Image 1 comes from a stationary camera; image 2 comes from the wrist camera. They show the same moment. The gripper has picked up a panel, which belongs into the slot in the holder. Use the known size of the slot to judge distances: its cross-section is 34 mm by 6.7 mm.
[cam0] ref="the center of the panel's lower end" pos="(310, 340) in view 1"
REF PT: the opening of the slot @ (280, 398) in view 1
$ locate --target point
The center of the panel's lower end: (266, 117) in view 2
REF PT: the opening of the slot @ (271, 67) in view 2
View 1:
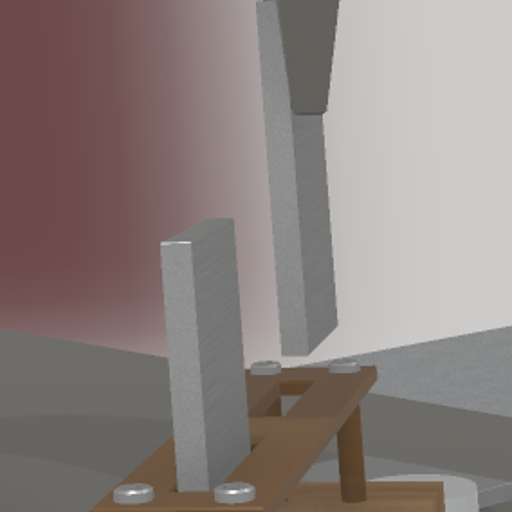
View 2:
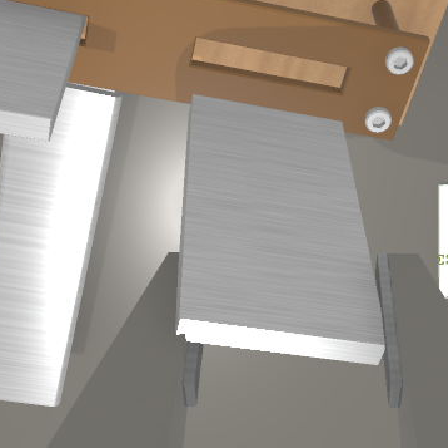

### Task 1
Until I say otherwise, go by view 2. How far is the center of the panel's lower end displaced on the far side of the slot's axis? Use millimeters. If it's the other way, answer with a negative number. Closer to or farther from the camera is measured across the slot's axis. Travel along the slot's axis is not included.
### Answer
6.1
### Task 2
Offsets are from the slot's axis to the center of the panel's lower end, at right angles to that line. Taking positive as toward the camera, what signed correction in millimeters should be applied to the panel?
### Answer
+6.1 mm
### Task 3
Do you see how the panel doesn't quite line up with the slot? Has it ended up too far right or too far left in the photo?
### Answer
It's ended up too far left.
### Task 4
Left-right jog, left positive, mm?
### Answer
-2.0 mm
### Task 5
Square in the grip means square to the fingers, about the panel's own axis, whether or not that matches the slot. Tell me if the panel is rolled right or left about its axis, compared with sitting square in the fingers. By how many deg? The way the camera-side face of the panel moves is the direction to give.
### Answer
14° right
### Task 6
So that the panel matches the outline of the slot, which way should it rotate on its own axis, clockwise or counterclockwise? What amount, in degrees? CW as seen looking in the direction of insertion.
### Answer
0°
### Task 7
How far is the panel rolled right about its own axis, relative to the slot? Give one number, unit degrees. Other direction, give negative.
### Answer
0
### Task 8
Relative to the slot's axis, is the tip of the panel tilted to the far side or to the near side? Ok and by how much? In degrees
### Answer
0°
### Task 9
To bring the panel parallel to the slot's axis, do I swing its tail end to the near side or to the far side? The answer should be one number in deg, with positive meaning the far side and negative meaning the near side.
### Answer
0
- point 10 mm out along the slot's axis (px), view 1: (276, 343)
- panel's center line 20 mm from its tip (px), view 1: (302, 232)
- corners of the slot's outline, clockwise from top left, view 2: (196, 38), (349, 68), (341, 94), (190, 65)
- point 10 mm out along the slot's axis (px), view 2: (273, 90)
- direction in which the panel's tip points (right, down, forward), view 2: [-0.07, -0.57, 0.82]
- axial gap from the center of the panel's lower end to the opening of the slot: 10.4 mm
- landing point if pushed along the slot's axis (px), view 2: (264, 91)
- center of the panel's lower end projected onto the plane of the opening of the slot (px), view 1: (315, 397)
